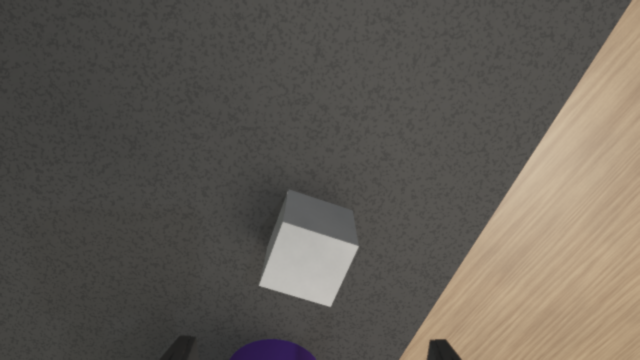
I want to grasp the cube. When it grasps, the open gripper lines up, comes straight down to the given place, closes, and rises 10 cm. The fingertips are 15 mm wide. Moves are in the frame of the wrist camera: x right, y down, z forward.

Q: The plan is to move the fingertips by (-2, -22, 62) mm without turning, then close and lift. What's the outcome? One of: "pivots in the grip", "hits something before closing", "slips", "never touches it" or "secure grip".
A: secure grip

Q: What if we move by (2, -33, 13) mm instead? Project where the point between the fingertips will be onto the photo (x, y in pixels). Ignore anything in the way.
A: (318, 246)

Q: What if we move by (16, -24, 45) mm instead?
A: (351, 253)

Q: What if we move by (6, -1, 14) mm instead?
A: (331, 335)

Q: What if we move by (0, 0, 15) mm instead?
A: (313, 337)

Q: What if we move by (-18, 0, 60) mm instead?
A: (276, 300)

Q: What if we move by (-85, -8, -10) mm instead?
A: (22, 343)
